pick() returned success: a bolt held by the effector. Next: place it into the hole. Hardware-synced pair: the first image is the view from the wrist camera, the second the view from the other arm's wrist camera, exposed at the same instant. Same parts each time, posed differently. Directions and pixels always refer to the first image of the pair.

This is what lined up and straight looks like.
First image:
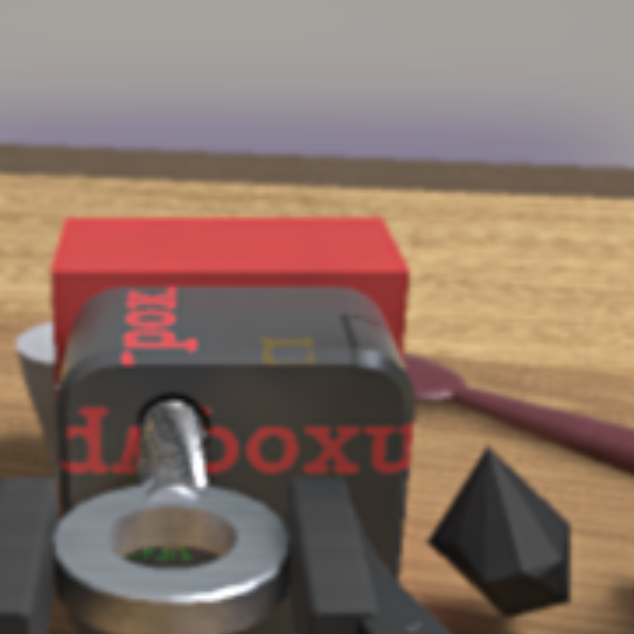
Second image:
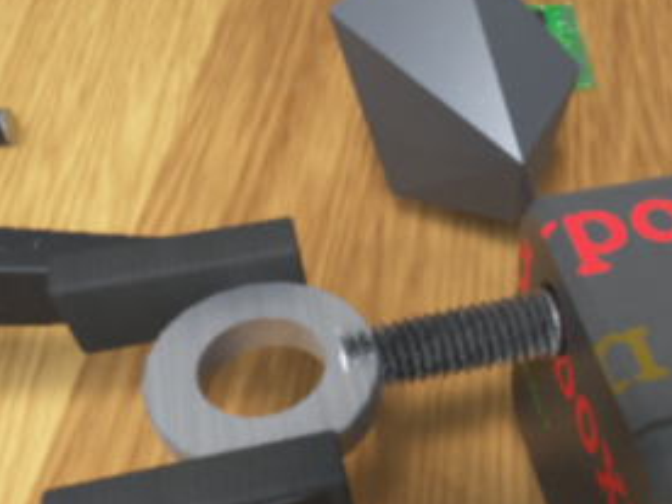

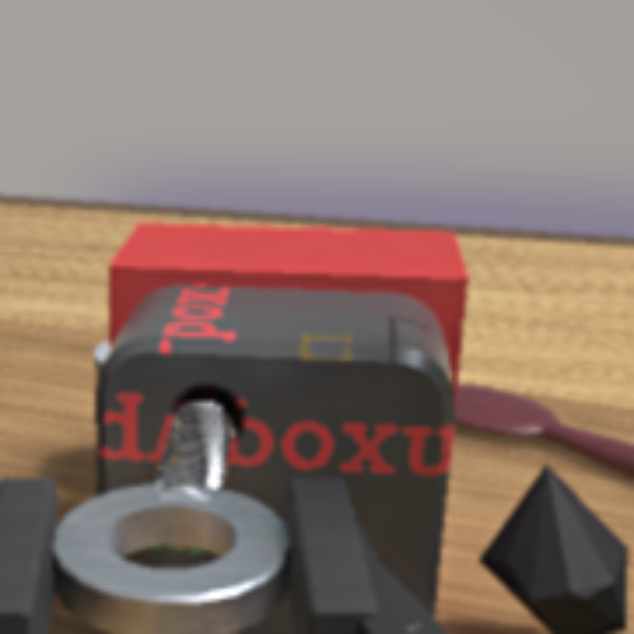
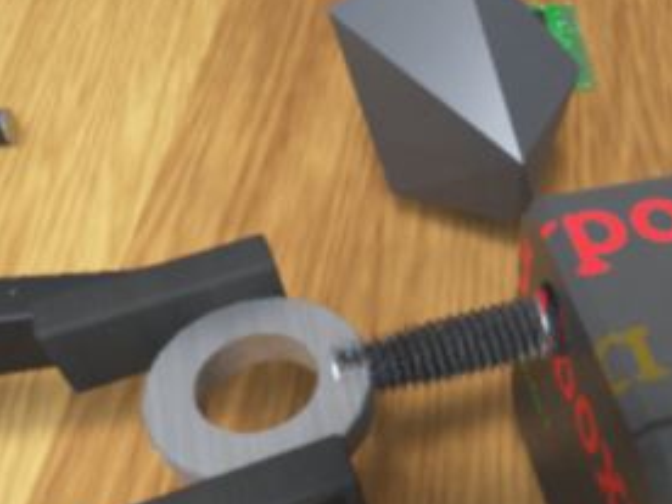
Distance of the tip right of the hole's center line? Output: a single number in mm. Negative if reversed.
-0.4
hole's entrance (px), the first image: (207, 419)
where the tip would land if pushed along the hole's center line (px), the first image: (203, 426)
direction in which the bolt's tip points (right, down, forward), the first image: [0.11, -0.46, 0.88]

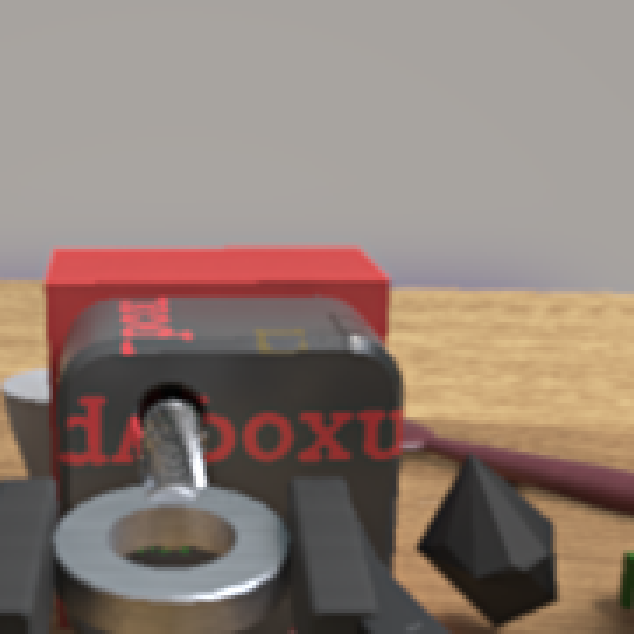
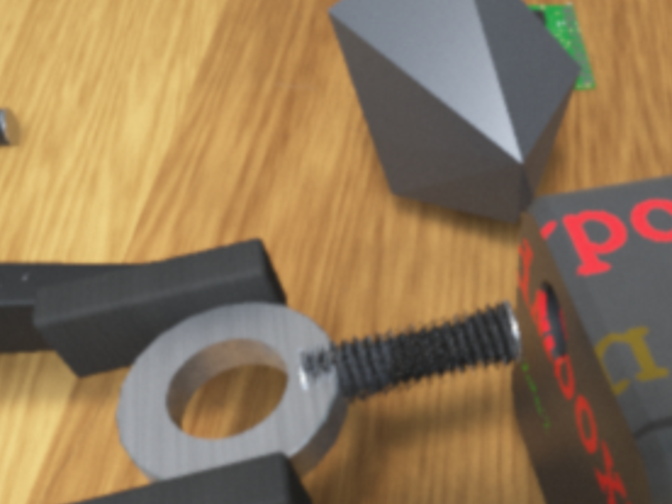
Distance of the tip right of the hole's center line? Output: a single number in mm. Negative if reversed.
0.1
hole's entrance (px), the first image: (170, 417)
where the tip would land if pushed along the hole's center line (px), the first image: (171, 418)
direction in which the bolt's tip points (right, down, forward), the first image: [0.00, -0.47, 0.88]

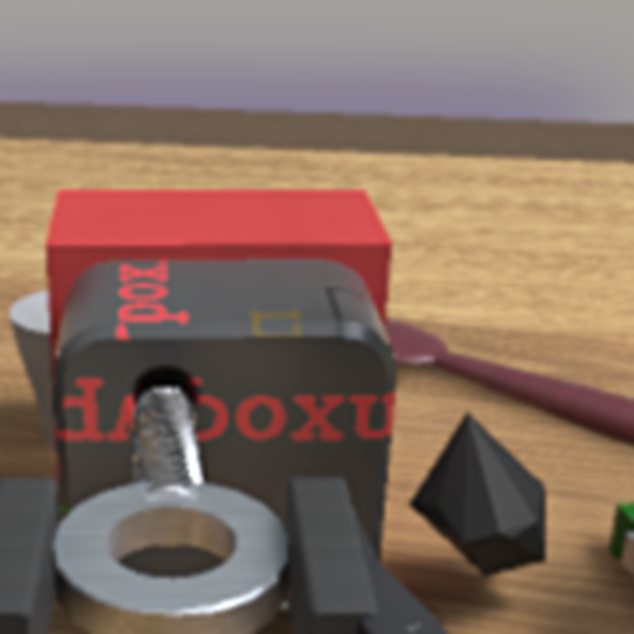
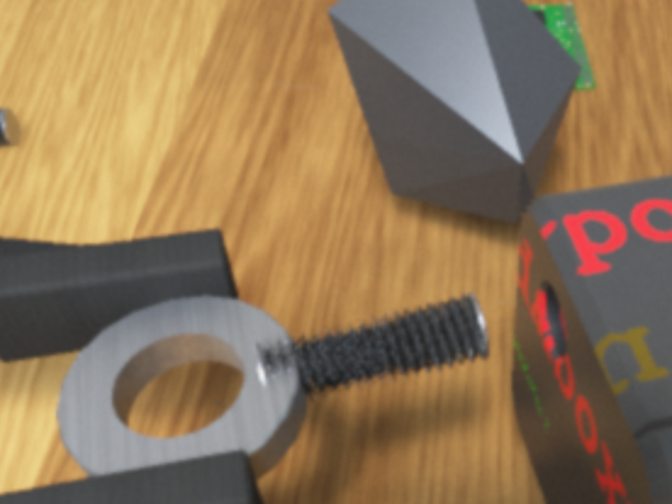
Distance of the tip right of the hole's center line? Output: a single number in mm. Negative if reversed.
-0.2
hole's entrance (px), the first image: (165, 398)
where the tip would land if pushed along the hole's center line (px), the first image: (163, 386)
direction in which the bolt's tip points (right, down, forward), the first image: [-0.03, -0.53, 0.85]

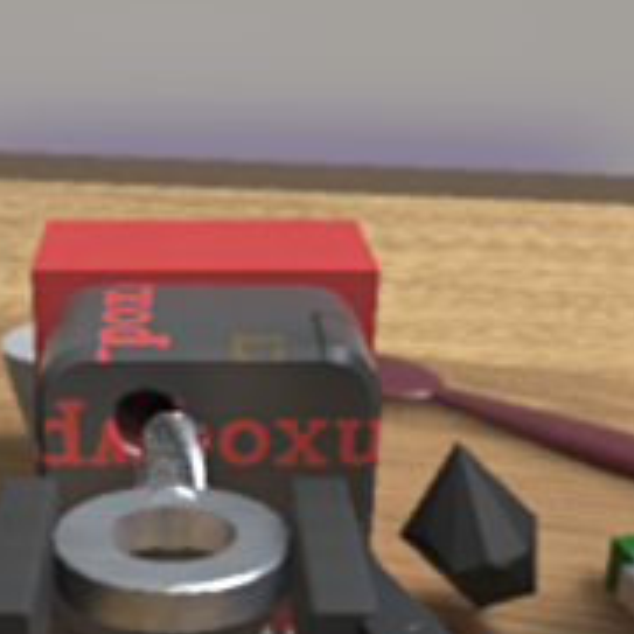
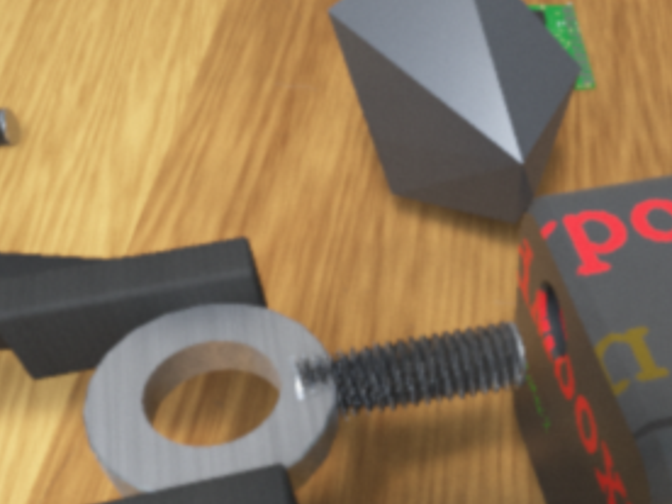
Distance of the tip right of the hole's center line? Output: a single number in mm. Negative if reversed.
4.2
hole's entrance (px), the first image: (146, 422)
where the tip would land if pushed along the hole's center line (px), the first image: (172, 423)
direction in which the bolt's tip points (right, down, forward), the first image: [0.00, -0.41, 0.91]

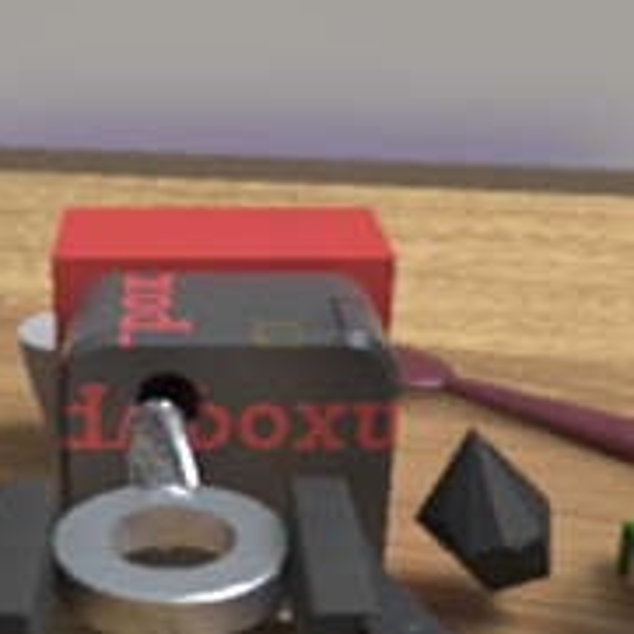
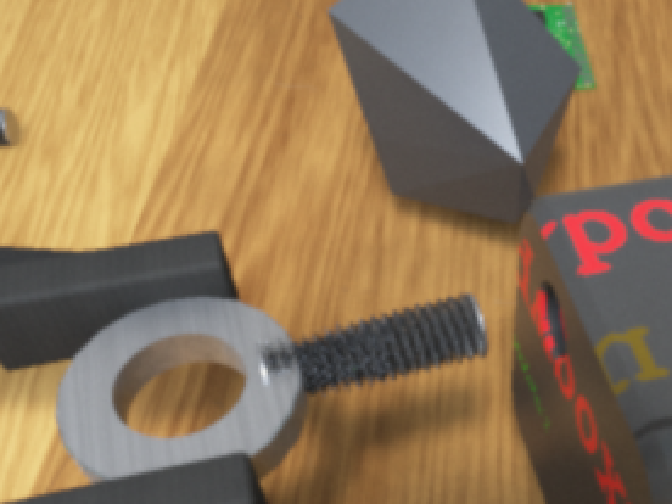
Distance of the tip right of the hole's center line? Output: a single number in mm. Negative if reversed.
-1.7
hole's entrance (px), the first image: (167, 406)
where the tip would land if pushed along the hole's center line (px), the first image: (157, 402)
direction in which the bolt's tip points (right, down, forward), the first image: [-0.06, -0.47, 0.88]
